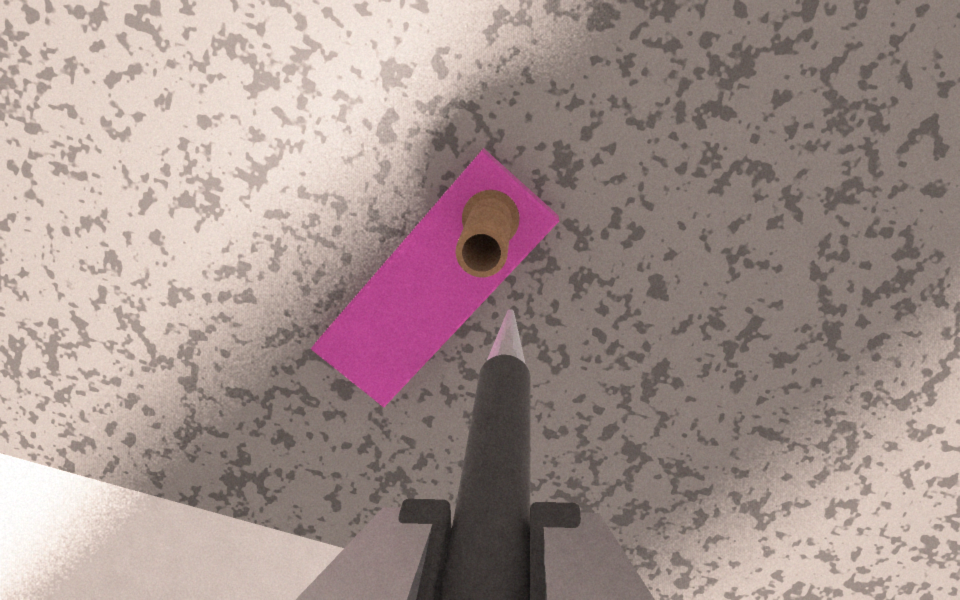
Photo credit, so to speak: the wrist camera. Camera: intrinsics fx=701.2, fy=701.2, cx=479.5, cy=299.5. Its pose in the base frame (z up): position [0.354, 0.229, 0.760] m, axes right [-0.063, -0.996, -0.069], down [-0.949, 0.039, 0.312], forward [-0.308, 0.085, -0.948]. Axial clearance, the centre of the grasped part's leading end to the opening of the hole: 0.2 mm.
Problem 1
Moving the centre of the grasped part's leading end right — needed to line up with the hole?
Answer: no
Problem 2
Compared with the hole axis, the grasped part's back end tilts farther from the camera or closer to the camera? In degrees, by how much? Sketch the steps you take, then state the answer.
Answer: If it were straight, the grasped part would be seen about 19° from end-on
It's seen about 19° from end-on
Its back end leans 19 - 19 = 0°
Final answer: 0°
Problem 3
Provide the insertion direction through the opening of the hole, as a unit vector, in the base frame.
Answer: [0.00, 0.00, -1.00]
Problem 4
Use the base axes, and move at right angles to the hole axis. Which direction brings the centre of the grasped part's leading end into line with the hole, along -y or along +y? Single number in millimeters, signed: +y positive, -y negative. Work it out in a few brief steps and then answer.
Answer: Move right ≈ -8.5 mm, along [-0.21, -0.98, 0.00]
Move farther from the camera ≈ -12.5 mm, along [-0.98, 0.21, 0.00]
y: -8.5 × -0.98 + -12.5 × 0.21 = 5.7 mm
Final answer: 5.7
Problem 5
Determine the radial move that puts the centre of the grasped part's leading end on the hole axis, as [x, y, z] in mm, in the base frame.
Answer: [14.0, 5.7, 0.0]
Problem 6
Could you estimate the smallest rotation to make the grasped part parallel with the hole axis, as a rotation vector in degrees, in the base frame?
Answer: [0, -1, 0]
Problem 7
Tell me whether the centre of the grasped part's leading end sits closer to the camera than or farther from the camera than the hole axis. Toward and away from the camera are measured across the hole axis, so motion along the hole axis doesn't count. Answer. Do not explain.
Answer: farther
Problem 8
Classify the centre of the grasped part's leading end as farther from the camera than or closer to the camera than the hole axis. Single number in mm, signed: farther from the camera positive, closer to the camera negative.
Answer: 12.5
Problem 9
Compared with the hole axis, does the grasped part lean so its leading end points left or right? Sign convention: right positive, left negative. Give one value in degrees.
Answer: 0
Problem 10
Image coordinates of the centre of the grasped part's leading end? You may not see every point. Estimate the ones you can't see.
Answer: (510, 312)
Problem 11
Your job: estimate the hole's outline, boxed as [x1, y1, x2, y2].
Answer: [462, 233, 500, 271]
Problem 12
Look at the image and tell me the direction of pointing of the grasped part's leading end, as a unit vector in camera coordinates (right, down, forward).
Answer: [0.07, -0.30, 0.95]
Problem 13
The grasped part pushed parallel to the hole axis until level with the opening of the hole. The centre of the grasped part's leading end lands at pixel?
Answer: (510, 312)
